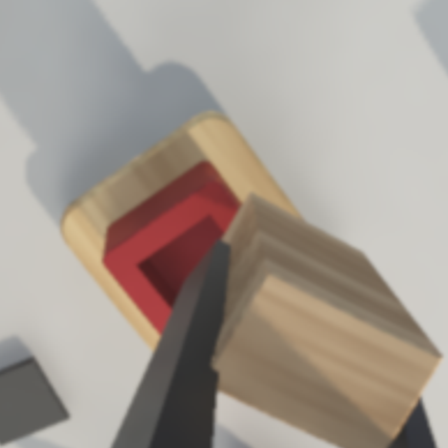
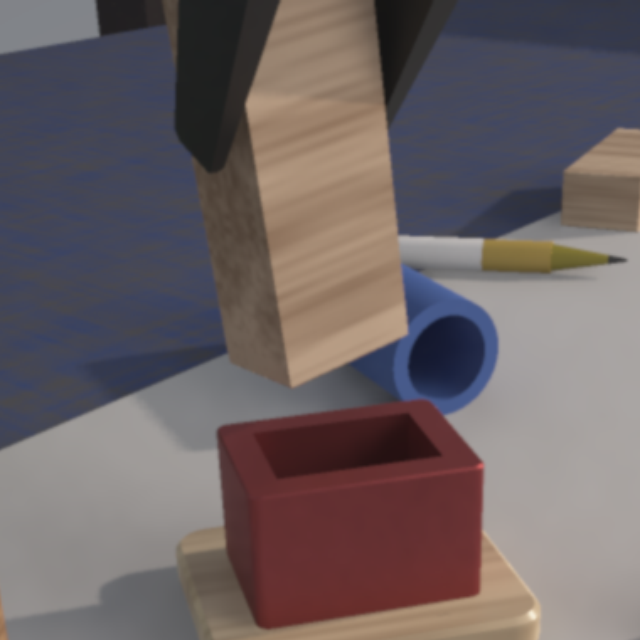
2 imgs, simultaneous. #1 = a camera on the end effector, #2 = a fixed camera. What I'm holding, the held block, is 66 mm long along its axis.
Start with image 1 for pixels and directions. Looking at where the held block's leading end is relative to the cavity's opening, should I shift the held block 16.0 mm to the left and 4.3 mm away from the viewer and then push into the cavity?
Not yet. Tilt the held block's rear end 3 deg to the right and 6 deg away from the viewer, pivoting on its leading end. Turn it 25 deg clockwise, as seen from its rear end. Then make that move, and guide it straight in.
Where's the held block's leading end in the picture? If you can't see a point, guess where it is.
(285, 258)
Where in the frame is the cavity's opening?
(211, 289)
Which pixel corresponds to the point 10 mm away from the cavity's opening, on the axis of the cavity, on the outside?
(215, 305)
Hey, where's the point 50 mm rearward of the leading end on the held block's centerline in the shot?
(311, 334)
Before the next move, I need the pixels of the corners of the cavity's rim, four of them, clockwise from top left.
(135, 265), (209, 213), (286, 311), (214, 361)
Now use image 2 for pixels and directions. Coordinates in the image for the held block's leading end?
(319, 350)
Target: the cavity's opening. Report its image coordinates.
(345, 444)
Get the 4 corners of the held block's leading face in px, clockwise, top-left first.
(233, 364), (344, 315), (404, 336), (292, 388)
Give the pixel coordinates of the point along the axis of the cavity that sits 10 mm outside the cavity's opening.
(344, 385)
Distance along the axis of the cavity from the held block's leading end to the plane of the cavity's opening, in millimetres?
10.1 mm
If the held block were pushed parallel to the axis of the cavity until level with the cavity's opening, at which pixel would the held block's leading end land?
(321, 406)
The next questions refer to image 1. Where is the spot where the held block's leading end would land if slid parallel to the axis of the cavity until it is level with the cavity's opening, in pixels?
(277, 244)
